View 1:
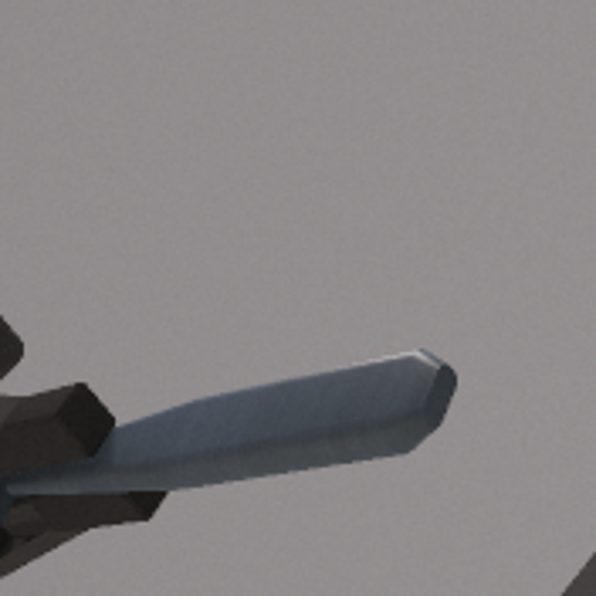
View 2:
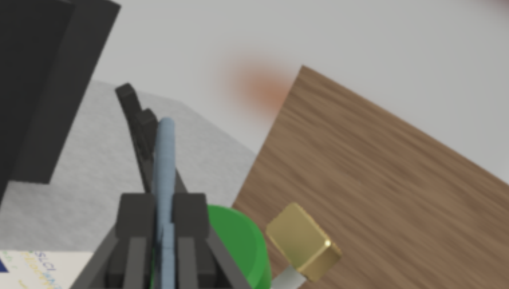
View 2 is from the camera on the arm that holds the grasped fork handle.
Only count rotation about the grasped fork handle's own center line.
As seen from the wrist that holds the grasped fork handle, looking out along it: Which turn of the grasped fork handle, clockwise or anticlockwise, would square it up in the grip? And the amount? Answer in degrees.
anticlockwise, 9°
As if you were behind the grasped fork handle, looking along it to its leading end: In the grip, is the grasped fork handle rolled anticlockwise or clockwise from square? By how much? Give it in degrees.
clockwise, 9°
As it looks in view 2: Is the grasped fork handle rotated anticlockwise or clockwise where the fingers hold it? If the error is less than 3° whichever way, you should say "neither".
clockwise
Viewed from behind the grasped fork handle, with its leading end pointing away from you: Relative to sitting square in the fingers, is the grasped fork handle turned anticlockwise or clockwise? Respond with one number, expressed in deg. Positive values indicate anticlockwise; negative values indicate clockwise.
-9
